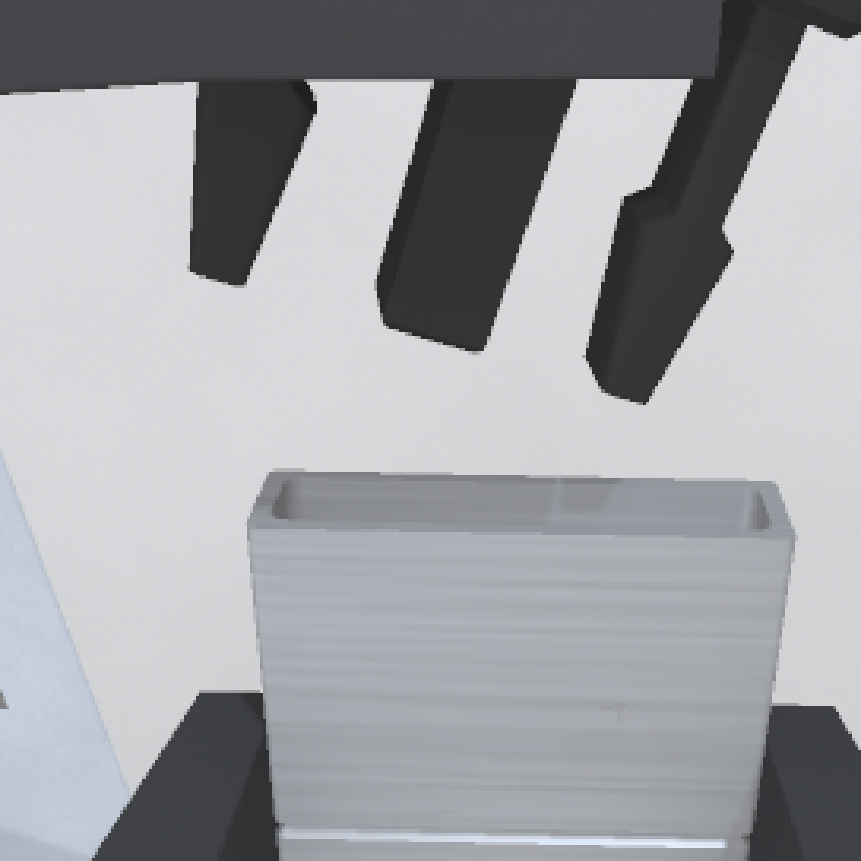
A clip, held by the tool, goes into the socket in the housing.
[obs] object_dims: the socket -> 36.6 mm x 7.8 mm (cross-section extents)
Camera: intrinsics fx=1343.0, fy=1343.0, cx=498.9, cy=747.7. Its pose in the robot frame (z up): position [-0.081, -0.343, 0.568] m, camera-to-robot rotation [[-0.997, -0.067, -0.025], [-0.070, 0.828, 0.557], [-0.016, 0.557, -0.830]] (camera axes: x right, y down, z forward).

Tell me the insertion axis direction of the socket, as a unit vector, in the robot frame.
[-0.06, 1.00, 0.00]

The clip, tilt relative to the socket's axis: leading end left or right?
Left

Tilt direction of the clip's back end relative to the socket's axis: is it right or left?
Right

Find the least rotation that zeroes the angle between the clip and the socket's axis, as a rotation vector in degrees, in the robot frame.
[1, 0, 19]

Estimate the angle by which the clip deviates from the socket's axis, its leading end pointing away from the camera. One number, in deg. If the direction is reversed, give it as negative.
1

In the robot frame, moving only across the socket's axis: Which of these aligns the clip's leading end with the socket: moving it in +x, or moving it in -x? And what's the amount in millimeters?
7 mm -x

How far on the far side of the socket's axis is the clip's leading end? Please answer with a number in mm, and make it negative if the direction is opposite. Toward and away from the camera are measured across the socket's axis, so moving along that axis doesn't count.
0

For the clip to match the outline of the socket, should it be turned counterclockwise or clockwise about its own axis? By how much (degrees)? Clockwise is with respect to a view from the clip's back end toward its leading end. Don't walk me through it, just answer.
10° clockwise

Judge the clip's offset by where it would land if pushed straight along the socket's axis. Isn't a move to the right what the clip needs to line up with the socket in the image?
Yes

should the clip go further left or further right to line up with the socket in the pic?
further right

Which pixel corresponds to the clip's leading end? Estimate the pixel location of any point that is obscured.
(426, 323)

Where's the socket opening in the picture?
(521, 503)

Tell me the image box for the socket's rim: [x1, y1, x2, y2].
[268, 477, 773, 530]

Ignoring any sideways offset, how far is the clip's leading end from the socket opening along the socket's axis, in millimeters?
13 mm

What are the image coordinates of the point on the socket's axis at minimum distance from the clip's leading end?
(525, 325)

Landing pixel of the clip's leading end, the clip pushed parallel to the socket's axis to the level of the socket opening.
(429, 501)
